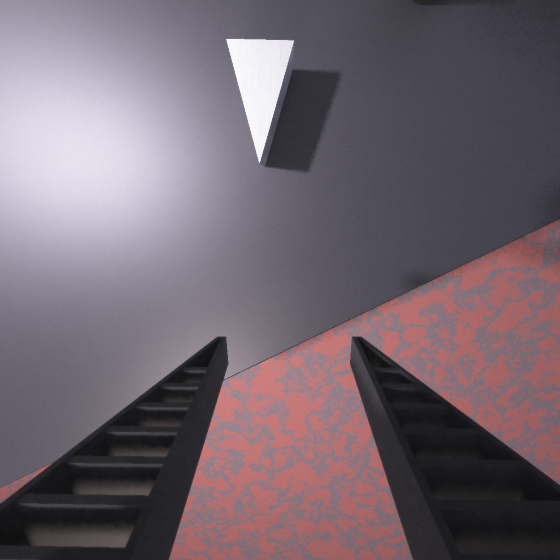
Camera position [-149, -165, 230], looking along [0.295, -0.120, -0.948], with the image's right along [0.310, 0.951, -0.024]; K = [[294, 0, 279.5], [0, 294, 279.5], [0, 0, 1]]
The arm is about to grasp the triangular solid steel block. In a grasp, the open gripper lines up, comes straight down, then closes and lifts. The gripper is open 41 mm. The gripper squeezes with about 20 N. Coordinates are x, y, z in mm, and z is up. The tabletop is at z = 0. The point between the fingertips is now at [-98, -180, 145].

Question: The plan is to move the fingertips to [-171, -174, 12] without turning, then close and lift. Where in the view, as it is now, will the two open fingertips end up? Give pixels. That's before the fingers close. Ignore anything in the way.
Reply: [235, 153] and [294, 152]

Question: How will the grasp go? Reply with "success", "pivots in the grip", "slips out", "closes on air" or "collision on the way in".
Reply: success

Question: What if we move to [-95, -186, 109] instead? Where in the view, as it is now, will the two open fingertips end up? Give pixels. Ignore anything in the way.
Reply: [233, 317] and [323, 316]

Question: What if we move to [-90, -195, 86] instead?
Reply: [228, 310] and [304, 309]
